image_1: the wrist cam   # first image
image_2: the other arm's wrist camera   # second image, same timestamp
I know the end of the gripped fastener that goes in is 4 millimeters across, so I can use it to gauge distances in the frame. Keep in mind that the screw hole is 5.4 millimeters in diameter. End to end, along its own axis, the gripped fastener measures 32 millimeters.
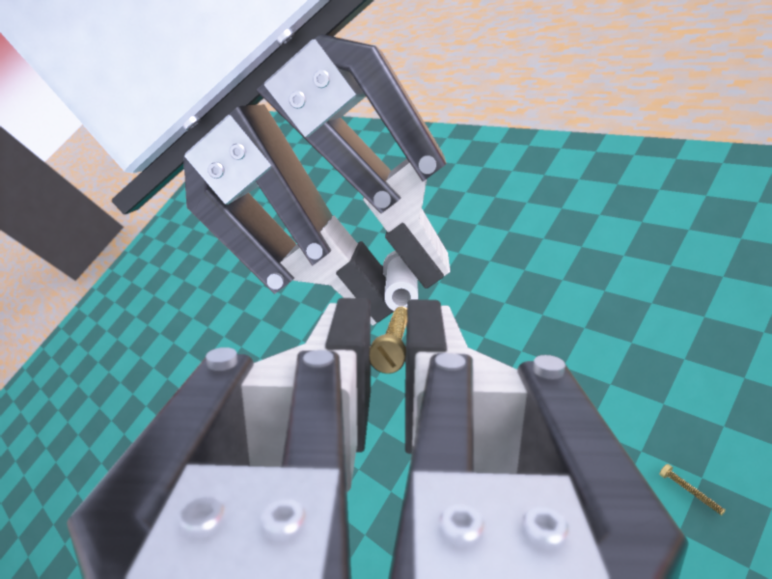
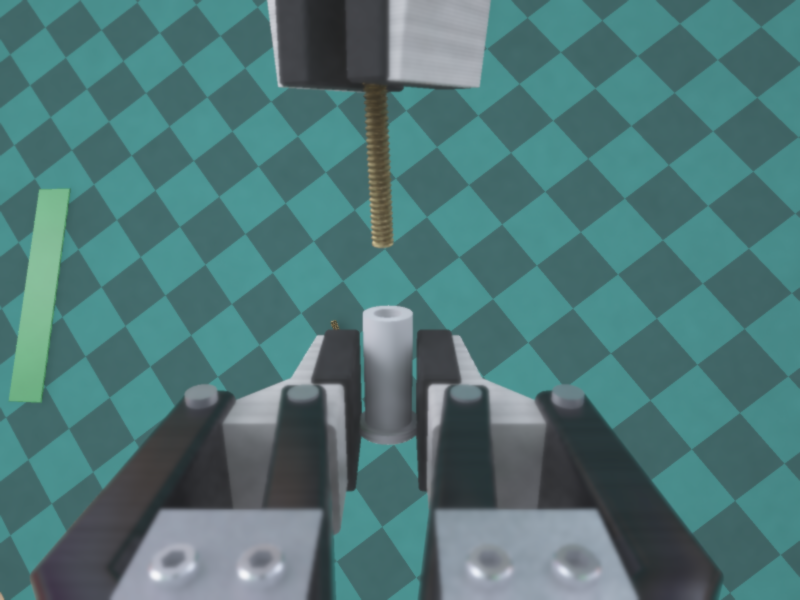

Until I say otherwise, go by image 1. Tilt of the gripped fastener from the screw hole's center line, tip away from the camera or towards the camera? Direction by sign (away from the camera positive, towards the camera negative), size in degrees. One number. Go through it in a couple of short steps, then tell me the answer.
If it were straight, the gripped fastener would be seen about 25° from end-on
It's seen about 16° from end-on
Its rear end leans 25 - 16 = 9° towards the camera, so its tip points away from the camera
So: 9
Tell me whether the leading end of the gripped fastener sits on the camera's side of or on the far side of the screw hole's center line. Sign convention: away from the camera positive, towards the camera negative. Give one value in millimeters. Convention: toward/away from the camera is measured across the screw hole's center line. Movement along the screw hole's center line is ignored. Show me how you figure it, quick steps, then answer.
Image 1: tip at (401, 313), screw hole at (401, 297)
Image 2: tip at (382, 244), screw hole at (387, 313)
Let g be the gap along the axis, d the offset away from image 1's camera, and s the offset to the right in image 1
s ≈ 0.1 mm
In image 1 it looks 4.1 mm out along the axis: 0.39 g + 0.92 d = 4.1
In image 2 it looks 12.2 mm out along the axis: 0.95 g + 0.24 d + 0.2 s = 12.2
Solving: g = 13.1 mm, d = -1.1 mm
So: -1.1
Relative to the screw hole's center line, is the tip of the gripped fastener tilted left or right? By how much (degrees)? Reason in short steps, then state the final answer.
Tip at (401, 313)
30 mm back along its center line: (388, 352)
If it were straight, that would be at (400, 374)
The difference has a component of 12.7 px left
At about 4.91 px/mm, that's 12.7 / 4.91 = 2.6 mm
Its rear end leans asin(2.6 / 30) = 5° that way, so its tip points right
So: 5 degrees right
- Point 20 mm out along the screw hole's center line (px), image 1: (400, 329)
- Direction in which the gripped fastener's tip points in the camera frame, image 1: [0.12, -0.22, 0.97]
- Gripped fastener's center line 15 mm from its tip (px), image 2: (378, 159)
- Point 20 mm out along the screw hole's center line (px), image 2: (387, 204)
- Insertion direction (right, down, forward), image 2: [0.00, 0.96, 0.29]
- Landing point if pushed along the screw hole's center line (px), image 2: (383, 314)
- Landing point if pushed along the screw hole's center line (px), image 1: (401, 293)
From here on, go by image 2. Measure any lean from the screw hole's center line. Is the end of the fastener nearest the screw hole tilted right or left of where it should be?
right
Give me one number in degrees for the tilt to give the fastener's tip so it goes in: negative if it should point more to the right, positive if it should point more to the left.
+2°
